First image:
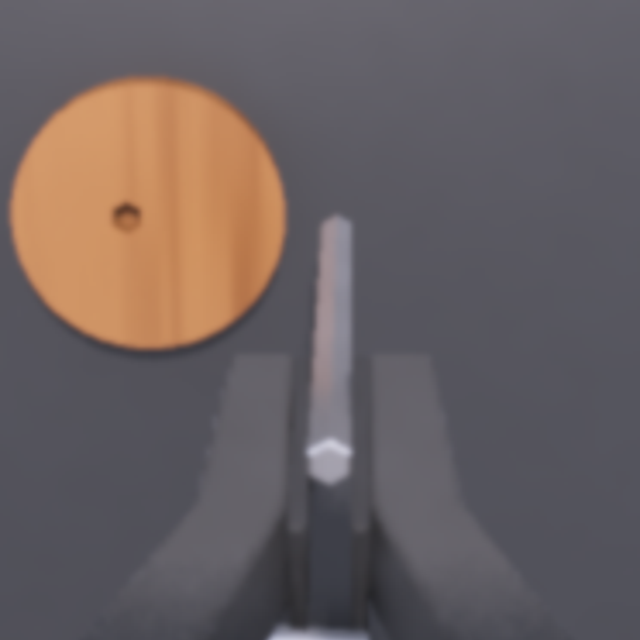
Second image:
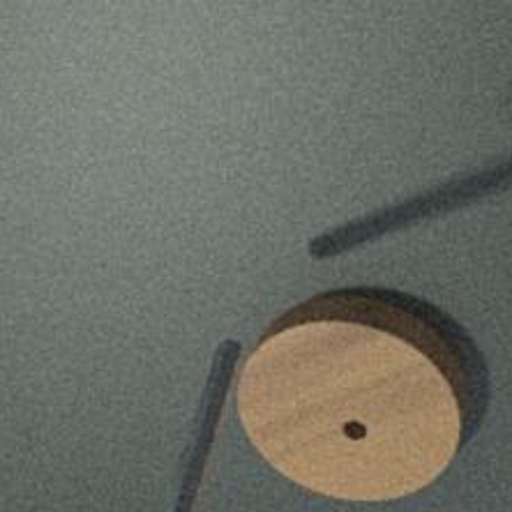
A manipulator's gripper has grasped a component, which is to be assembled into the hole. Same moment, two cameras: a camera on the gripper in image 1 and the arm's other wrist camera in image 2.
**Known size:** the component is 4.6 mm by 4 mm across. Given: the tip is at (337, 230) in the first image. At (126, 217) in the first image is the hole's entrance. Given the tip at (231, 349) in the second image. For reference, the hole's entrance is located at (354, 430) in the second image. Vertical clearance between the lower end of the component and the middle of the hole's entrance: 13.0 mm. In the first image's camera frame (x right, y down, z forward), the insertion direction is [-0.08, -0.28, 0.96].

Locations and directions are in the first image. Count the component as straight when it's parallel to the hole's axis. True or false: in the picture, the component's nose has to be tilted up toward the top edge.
False
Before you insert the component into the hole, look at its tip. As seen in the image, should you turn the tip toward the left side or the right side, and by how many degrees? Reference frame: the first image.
The left side, 4.8 degrees
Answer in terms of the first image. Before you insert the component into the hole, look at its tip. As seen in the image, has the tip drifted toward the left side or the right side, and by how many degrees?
The right side, 4.8 degrees
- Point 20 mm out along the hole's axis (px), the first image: (117, 251)
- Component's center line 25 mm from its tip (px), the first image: (335, 289)
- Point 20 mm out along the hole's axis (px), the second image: (327, 506)
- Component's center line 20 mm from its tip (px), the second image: (204, 433)
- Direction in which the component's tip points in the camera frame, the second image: [0.23, -0.73, 0.64]
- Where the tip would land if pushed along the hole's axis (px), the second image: (254, 303)
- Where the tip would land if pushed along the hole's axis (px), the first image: (330, 210)
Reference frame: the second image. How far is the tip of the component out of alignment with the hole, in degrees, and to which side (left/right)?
5.8 degrees, left
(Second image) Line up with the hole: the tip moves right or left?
Right
